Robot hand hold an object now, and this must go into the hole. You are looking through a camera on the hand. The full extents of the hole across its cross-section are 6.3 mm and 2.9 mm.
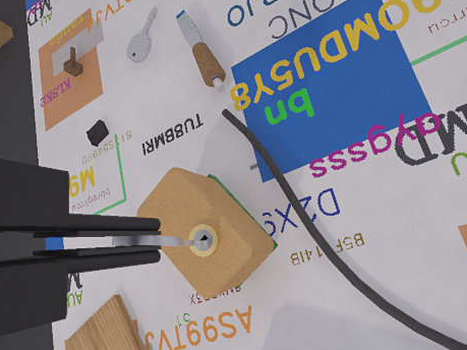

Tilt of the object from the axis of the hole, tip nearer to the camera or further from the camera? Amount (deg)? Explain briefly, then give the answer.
Tip at (206, 243)
50 mm back along its center line: (126, 240)
If it were straight, that would be at (139, 250)
The difference has a component of 13.7 px further from the camera
At about 2.09 px/mm, that's 13.7 / 2.09 = 6.6 mm
Its back end leans asin(6.6 / 50) = 8° that way, so its tip points nearer to the camera
Answer: 8° nearer
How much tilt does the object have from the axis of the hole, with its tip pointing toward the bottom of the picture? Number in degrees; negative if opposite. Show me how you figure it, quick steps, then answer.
Tip at (206, 243)
50 mm back along its center line: (126, 240)
If it were straight, that would be at (139, 250)
The difference has a component of 10.7 px toward the top of the picture
At about 2.56 px/mm, that's 10.7 / 2.56 = 4.2 mm
Its back end leans asin(4.2 / 50) = 5° that way, so its tip points toward the bottom of the picture
Answer: 5
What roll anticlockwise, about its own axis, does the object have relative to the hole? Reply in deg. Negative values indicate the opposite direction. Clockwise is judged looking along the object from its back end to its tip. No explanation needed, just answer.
-44
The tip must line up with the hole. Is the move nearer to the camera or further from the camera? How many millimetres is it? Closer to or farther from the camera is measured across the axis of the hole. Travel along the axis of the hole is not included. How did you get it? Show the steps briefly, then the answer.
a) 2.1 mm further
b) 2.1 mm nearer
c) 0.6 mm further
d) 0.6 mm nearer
Tip at (206, 243), hole at (202, 240)
Gap along the axis ≈ 0.3 mm
Pushed straight in, it lands at (206, 243)
Its miss has a component of 3.3 px nearer to the camera
Scale that way ≈ 1.6 px/mm
Offset = 3.3 / 1.6 = 2.1 mm
Answer: a
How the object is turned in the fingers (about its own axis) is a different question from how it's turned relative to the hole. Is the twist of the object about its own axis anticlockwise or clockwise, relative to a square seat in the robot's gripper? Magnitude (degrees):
0°
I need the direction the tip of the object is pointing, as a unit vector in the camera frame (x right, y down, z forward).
[0.42, 0.10, 0.90]
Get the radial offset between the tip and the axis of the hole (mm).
2.8
